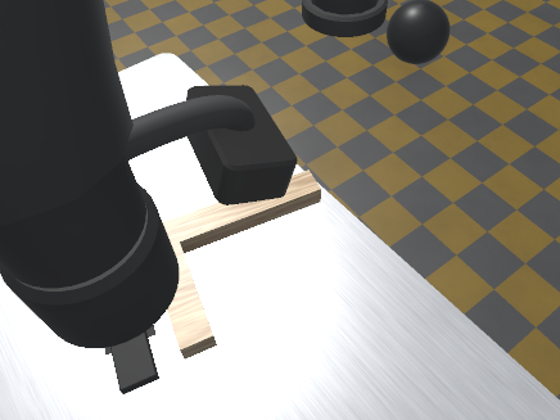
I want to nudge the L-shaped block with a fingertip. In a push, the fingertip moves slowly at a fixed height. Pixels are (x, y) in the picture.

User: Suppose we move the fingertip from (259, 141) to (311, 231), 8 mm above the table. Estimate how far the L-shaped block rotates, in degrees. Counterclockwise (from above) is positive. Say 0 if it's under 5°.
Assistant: -33
